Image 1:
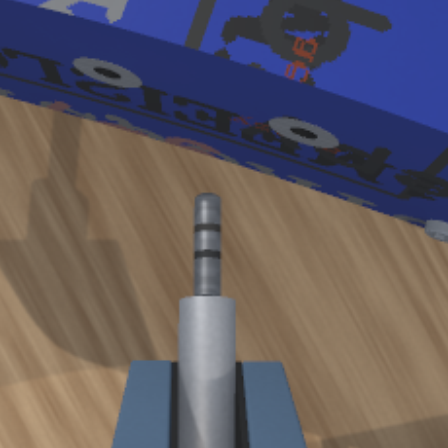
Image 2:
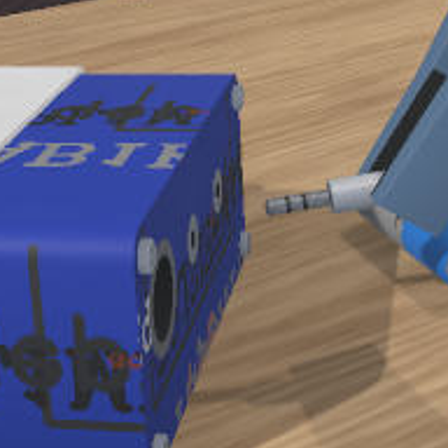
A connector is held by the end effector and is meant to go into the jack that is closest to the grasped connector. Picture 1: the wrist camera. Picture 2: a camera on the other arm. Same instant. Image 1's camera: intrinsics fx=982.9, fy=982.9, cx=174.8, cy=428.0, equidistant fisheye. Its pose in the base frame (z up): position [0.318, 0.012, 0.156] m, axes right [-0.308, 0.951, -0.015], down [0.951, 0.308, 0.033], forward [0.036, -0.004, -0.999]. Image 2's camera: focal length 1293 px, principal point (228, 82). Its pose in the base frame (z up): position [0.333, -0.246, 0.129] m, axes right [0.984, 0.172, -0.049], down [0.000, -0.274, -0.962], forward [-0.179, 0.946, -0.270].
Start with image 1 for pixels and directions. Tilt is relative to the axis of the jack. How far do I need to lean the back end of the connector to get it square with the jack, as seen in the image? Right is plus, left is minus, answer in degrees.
-17°
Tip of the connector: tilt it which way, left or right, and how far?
17° to the right
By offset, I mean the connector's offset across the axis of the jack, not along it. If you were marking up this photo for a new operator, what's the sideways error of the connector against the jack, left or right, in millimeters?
Left, 9.4 mm
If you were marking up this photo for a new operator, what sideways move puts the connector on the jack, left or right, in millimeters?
Right, 9.4 mm
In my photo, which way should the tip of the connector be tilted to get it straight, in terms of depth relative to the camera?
Toward the camera
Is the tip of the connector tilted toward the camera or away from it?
away
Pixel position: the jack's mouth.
(303, 132)
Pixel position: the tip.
(207, 195)
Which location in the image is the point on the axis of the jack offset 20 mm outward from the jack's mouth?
(258, 274)
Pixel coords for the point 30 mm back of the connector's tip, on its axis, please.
(206, 426)
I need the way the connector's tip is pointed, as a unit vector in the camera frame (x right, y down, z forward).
[0.01, -1.00, 0.05]
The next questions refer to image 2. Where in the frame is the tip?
(265, 208)
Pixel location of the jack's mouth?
(217, 190)
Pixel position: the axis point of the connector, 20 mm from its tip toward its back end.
(358, 192)
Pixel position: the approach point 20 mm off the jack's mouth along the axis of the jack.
(308, 192)
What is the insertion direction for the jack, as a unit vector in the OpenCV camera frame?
[-0.98, 0.00, 0.18]
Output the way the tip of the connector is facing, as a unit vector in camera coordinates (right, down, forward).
[-0.98, 0.16, -0.09]
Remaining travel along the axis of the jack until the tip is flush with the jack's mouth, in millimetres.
12.1 mm
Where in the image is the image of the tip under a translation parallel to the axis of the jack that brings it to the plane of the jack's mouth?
(209, 207)
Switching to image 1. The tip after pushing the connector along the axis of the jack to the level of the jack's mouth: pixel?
(235, 111)
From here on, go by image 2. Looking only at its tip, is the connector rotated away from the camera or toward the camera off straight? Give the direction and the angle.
Toward the camera, 15°
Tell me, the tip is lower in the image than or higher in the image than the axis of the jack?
lower
